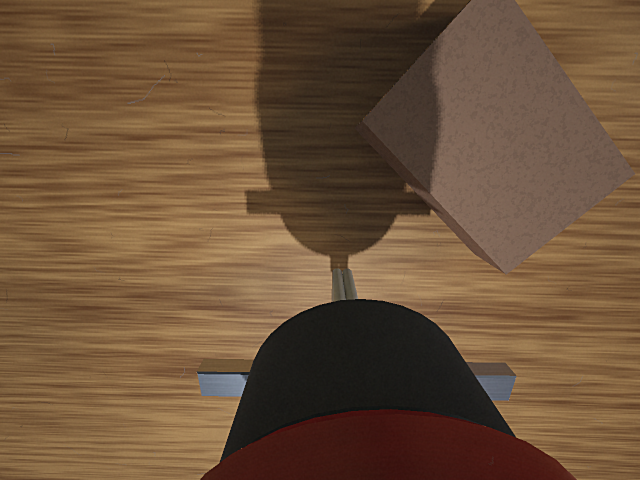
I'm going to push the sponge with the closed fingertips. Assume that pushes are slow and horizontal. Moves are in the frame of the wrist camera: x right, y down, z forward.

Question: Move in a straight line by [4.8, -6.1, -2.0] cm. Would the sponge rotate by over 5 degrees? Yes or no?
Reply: Yes

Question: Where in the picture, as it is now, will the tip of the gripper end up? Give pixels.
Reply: [451, 158]
